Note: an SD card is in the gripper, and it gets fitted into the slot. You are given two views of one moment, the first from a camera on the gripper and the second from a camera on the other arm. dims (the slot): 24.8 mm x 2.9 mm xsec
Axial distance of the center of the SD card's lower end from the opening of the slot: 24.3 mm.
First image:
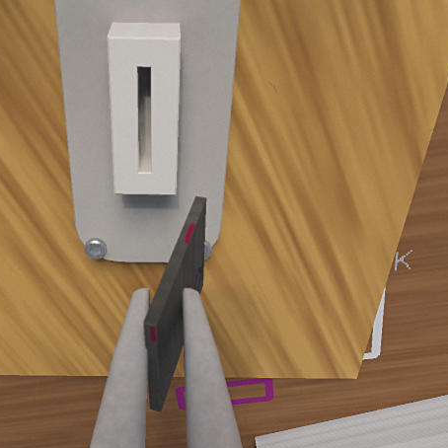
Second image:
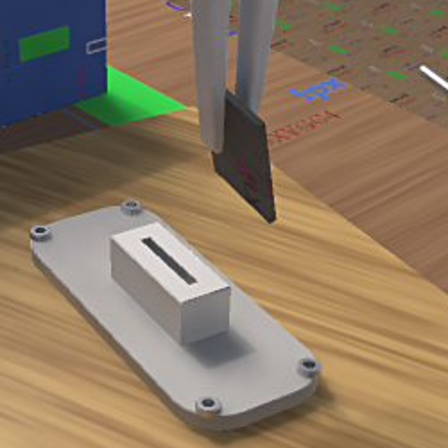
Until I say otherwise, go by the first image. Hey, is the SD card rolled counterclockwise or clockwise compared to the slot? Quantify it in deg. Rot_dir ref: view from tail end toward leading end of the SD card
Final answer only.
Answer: Counterclockwise, 1°

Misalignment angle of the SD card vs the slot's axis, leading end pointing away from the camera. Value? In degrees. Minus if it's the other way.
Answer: -8

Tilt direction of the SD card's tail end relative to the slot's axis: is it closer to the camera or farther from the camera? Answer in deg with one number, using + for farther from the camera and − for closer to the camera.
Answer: 8

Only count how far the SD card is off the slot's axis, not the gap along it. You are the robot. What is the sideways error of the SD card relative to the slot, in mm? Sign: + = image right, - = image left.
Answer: +11 mm

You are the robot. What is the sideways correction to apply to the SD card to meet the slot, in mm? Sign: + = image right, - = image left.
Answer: -11 mm

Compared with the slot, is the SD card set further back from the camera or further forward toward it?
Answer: Further back

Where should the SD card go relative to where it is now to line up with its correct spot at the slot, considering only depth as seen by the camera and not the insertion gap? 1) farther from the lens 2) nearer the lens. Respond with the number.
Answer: 2

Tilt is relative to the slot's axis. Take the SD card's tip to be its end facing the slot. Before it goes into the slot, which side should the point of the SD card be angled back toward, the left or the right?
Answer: It should be angled back toward the left.

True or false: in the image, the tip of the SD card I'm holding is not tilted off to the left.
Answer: True

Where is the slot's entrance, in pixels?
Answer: (144, 123)

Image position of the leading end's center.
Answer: (200, 243)

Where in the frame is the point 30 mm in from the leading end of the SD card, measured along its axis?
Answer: (156, 361)

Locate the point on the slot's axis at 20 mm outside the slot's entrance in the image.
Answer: (141, 161)

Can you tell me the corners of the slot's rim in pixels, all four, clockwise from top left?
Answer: (137, 67), (150, 67), (151, 172), (138, 172)

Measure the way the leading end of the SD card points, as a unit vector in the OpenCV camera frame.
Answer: [0.28, -0.64, 0.71]

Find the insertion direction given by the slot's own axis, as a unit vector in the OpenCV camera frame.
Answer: [0.00, -0.55, 0.83]

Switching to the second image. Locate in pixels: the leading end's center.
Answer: (245, 195)

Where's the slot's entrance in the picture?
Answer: (169, 260)

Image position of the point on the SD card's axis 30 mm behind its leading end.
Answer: (231, 103)

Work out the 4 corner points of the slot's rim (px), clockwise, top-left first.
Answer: (140, 239), (150, 237), (198, 281), (189, 284)

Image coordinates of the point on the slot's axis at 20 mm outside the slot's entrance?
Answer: (170, 194)

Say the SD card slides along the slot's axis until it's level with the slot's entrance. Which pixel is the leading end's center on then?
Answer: (240, 276)

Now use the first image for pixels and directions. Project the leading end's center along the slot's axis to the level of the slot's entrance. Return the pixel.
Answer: (194, 186)

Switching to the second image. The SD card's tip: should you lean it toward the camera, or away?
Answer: toward
